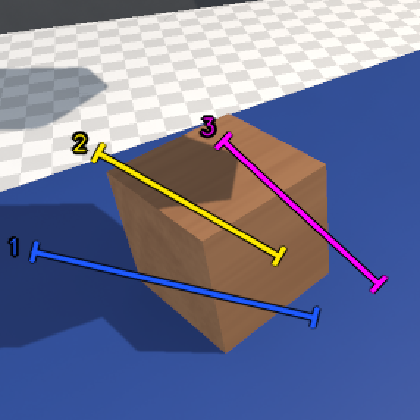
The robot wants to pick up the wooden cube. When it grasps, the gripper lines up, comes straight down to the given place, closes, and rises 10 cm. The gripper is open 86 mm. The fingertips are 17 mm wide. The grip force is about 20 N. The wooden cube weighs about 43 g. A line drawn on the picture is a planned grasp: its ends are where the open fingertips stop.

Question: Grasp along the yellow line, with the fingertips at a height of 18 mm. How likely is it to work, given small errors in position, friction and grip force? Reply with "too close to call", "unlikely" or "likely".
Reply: unlikely
